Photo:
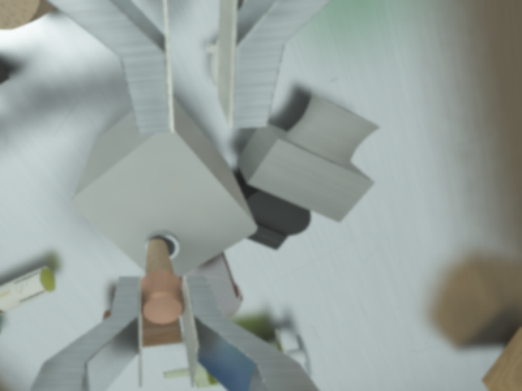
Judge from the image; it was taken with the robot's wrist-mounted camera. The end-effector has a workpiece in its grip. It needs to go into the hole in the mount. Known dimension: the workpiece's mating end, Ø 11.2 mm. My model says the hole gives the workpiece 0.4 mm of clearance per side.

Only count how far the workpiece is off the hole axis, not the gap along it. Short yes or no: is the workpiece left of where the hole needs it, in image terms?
Yes

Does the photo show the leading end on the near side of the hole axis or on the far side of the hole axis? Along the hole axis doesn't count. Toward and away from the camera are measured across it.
near side

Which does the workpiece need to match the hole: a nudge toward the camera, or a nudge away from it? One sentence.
It needs a nudge away from the camera.

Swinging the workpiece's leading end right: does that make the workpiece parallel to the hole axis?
yes
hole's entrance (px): (162, 247)
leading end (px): (157, 246)
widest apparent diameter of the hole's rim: 27 px
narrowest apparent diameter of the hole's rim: 21 px
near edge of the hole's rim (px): (161, 237)
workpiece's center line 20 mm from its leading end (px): (160, 281)
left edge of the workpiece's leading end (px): (147, 247)
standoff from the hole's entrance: 3.2 mm
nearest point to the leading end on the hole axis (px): (162, 252)
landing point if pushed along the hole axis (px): (156, 241)
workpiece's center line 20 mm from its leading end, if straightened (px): (157, 280)
